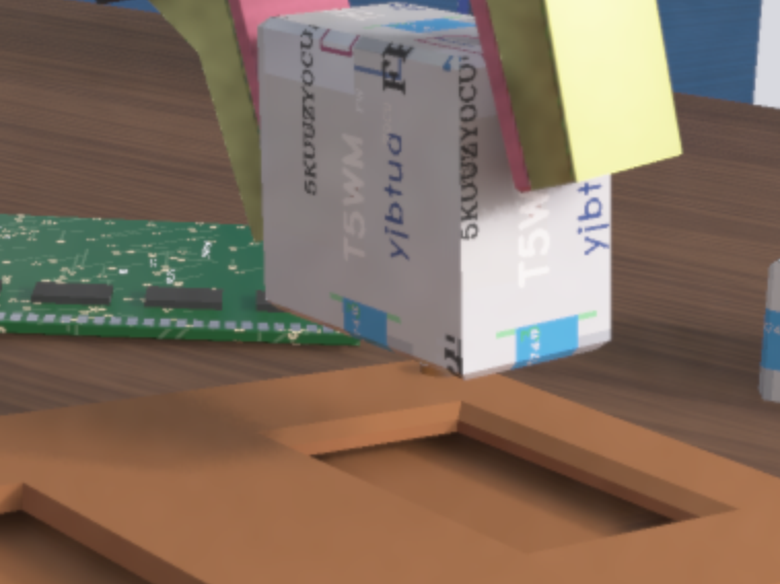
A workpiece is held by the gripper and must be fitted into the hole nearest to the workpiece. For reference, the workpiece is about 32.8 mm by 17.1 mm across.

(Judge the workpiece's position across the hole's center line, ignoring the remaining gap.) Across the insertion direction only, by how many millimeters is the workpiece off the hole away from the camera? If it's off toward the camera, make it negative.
+6 mm

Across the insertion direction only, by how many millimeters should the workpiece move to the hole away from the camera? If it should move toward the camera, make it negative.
-6 mm

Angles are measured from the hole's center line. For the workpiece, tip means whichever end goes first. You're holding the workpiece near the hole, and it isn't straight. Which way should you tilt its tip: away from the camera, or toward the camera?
toward

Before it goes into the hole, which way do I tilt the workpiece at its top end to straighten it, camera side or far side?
Far side

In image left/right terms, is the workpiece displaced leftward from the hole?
Yes

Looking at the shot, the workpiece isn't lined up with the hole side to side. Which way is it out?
Left

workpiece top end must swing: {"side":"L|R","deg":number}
{"side":"R","deg":4}
